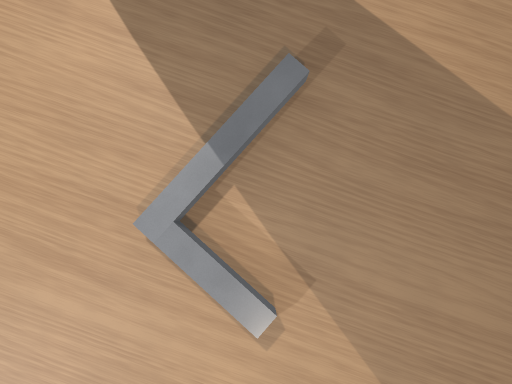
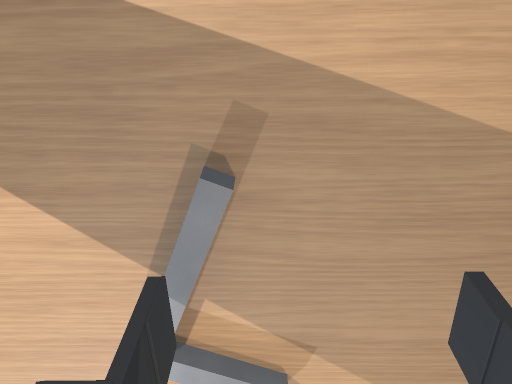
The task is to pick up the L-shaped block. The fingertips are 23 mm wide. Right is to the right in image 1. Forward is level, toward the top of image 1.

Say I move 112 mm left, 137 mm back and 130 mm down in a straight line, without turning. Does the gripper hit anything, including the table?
Yes.
